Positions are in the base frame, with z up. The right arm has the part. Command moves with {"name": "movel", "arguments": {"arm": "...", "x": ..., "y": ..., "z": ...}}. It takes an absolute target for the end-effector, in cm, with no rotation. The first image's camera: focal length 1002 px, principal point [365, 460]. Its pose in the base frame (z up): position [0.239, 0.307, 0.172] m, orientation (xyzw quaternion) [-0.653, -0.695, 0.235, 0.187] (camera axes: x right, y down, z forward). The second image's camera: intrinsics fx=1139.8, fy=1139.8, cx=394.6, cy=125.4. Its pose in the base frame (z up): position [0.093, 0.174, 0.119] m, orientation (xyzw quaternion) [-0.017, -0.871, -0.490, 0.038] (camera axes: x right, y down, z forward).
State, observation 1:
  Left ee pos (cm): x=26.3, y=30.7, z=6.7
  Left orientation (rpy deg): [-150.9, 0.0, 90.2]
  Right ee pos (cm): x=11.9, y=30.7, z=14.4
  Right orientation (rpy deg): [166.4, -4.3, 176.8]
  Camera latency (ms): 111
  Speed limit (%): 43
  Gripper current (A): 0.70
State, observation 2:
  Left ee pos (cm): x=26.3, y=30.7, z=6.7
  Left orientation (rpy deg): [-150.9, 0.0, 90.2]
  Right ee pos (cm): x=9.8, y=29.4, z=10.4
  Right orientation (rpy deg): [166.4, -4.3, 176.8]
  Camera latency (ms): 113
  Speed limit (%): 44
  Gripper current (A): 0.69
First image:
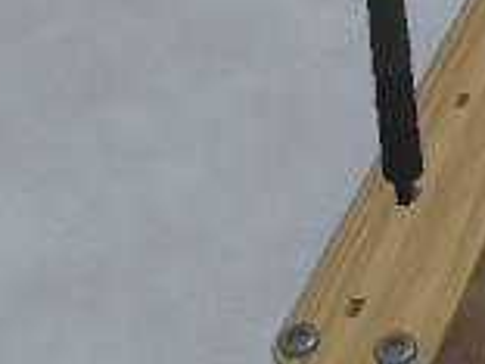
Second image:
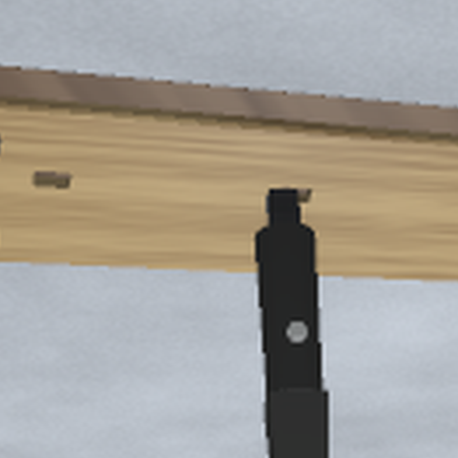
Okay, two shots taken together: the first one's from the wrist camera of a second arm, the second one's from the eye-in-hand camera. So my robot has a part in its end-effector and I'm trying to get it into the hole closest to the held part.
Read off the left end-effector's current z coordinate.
6.7 cm
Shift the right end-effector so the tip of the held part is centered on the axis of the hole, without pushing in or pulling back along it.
{"name": "movel", "arguments": {"arm": "right", "x": 9.7, "y": 29.5, "z": 10.4}}
